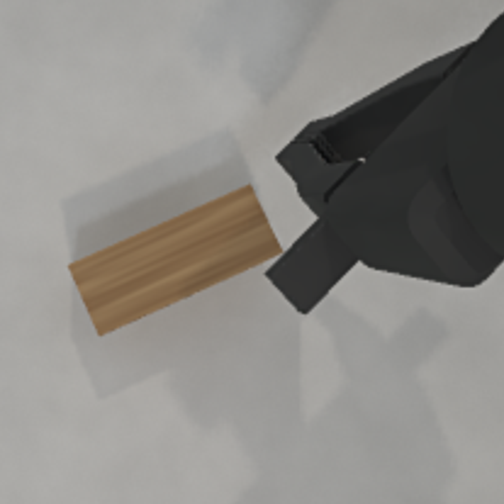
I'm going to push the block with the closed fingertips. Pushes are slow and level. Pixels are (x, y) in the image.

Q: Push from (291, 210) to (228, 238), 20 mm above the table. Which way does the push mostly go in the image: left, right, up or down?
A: left

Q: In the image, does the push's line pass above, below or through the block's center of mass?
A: Through it

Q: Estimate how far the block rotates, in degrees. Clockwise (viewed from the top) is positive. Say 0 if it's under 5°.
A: 0
